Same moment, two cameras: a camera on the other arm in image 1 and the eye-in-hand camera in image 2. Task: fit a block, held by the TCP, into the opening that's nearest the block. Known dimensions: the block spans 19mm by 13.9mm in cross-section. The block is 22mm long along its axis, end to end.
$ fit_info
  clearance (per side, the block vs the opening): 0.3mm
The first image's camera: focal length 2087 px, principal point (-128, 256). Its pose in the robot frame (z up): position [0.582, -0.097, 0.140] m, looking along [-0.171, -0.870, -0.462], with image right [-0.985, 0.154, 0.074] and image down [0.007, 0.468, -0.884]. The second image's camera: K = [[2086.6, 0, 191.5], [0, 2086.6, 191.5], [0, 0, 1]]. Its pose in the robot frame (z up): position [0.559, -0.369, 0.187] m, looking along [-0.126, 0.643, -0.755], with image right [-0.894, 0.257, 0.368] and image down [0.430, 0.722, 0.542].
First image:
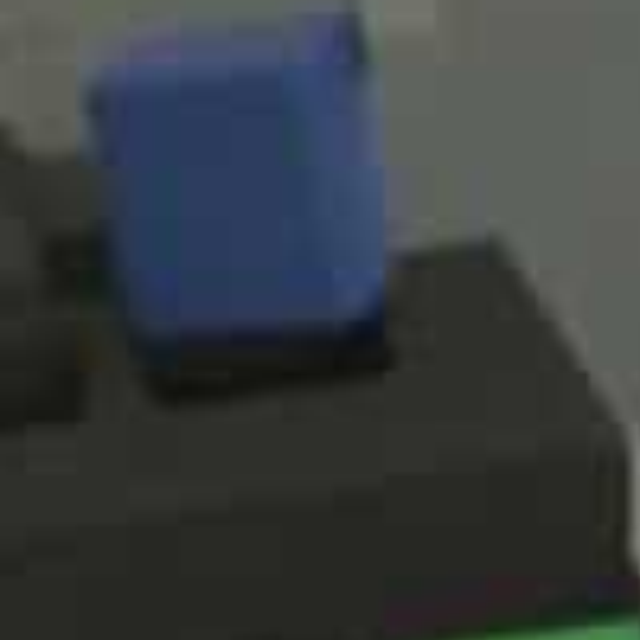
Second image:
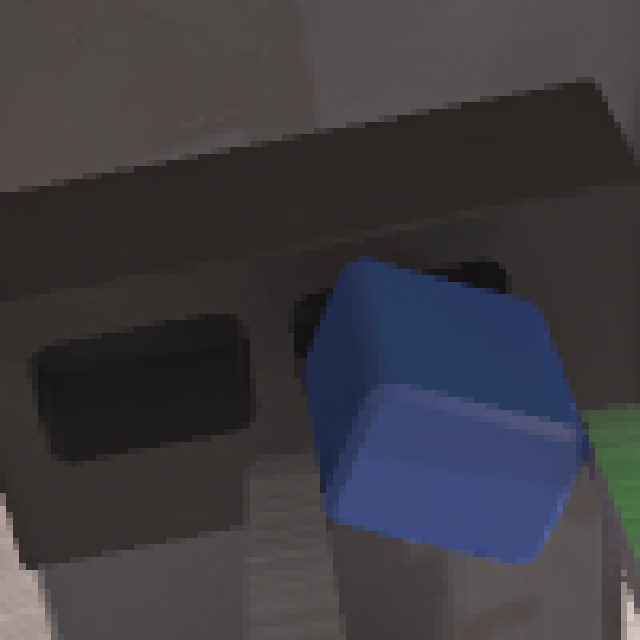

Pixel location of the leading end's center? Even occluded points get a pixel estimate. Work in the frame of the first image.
(266, 305)
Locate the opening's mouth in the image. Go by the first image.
(259, 347)
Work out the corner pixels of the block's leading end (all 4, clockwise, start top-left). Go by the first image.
(189, 284), (390, 270), (351, 328), (141, 340)
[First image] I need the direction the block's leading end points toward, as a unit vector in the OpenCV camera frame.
[0.24, 0.93, 0.27]
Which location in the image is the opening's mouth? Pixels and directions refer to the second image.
(403, 338)
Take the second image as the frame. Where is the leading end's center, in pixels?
(420, 341)
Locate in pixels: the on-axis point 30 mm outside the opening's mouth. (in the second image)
(486, 584)
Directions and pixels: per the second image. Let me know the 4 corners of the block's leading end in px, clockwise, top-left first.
(352, 260), (535, 308), (486, 418), (307, 373)
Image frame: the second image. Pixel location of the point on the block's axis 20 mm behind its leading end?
(454, 471)
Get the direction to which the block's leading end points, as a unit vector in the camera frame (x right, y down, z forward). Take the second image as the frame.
[-0.04, -0.46, 0.89]
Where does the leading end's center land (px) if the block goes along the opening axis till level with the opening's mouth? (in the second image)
(414, 321)
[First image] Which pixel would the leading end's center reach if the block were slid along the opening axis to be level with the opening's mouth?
(269, 334)
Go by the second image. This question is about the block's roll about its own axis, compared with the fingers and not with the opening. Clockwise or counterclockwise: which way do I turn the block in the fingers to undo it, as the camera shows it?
counterclockwise
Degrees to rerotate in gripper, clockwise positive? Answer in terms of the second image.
-26.2°
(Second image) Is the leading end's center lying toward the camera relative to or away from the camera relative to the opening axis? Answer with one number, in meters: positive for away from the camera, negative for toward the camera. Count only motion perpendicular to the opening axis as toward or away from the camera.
-0.0015
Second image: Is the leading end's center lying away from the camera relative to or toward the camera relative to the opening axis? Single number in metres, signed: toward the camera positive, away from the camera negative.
0.0015
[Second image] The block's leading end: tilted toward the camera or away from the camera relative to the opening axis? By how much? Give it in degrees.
away, 10.7 degrees
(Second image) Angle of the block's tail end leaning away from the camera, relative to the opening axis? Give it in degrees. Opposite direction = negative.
-10.7
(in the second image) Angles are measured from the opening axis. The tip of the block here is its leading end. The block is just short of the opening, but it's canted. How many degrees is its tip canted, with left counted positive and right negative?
-2.6°
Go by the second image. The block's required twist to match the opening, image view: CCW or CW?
CCW
